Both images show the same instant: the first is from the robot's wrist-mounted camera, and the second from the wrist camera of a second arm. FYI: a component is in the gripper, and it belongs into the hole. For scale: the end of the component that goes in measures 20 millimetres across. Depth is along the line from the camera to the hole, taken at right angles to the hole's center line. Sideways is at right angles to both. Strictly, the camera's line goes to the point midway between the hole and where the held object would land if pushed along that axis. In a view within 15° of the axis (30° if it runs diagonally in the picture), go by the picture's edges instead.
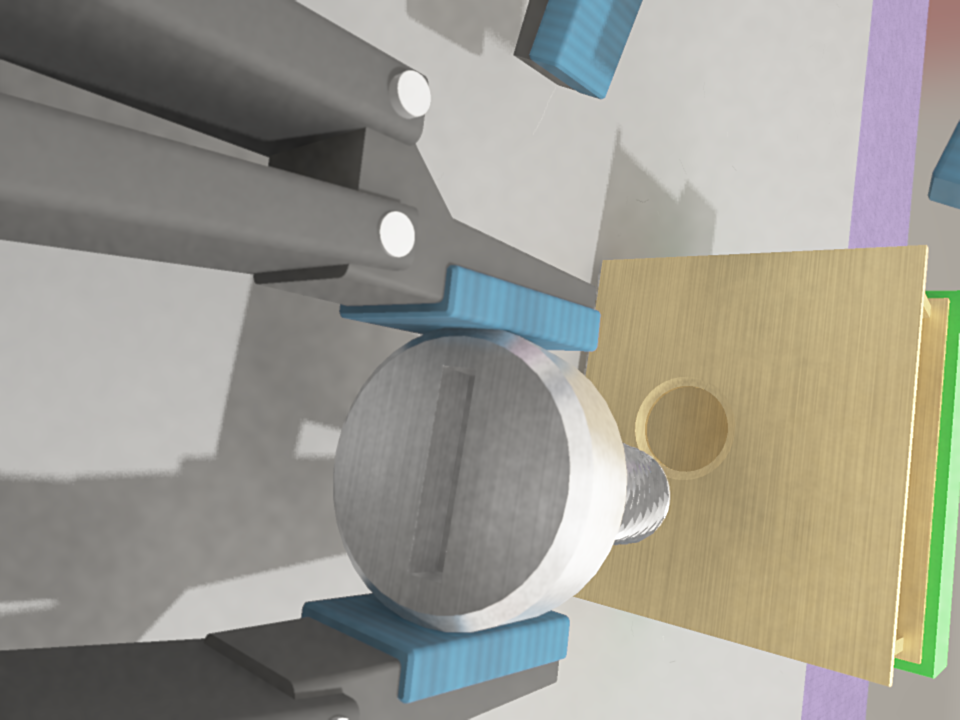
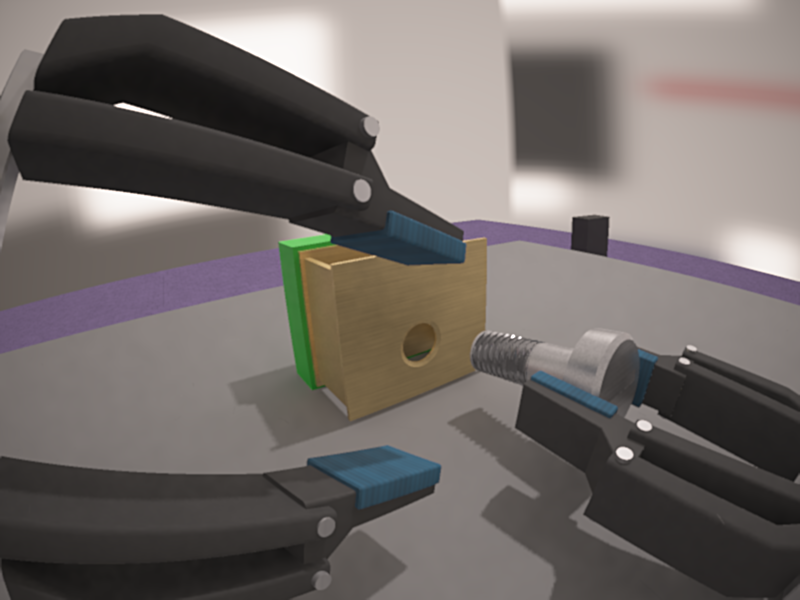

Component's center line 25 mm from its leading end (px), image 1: [577, 488]
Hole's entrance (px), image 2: [421, 343]
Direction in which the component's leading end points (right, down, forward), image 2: [-0.55, -0.10, 0.83]
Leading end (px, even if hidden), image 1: [623, 494]
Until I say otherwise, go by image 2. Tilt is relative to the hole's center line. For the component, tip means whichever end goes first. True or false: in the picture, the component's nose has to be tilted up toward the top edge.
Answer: True
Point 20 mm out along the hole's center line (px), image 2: [448, 357]
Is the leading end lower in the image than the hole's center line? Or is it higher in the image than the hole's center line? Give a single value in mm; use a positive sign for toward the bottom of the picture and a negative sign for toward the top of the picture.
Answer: -10.1
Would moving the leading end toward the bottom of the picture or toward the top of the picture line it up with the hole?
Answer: Down
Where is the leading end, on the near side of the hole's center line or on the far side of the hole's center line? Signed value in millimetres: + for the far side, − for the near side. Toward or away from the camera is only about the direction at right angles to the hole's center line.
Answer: 14.0
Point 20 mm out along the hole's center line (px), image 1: [646, 414]
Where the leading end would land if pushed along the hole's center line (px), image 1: [673, 501]
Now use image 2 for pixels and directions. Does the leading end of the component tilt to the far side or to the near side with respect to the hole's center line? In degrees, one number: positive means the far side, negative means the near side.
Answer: 4.5
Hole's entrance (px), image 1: [683, 427]
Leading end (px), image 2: [483, 350]
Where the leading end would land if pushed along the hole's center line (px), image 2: [448, 334]
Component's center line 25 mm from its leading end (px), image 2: [525, 362]
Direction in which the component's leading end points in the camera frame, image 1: [0.49, 0.20, 0.85]
